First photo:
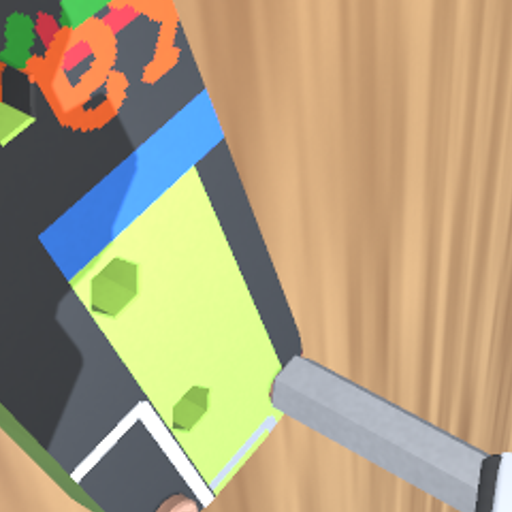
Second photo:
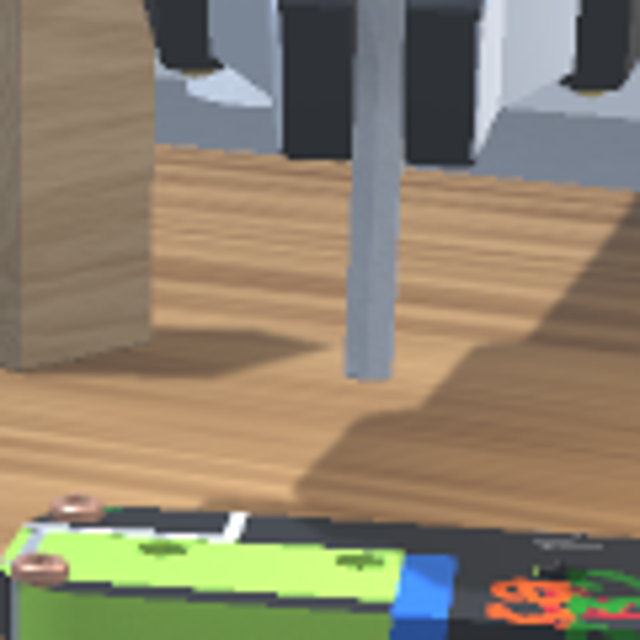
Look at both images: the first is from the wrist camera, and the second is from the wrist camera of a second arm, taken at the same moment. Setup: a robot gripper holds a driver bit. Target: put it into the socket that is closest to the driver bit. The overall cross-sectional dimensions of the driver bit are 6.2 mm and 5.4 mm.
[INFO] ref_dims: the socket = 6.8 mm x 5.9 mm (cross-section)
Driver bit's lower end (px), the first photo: [289, 381]
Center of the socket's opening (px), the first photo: [116, 288]
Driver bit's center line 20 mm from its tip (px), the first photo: [463, 475]
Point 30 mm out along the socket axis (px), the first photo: [353, 417]
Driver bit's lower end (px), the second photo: [368, 375]
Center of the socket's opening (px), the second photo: [360, 560]
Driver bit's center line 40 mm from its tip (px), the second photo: [382, 22]
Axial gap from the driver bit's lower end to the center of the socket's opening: 22 mm
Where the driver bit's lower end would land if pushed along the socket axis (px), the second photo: [360, 560]
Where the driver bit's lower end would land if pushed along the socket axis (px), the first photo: [117, 287]
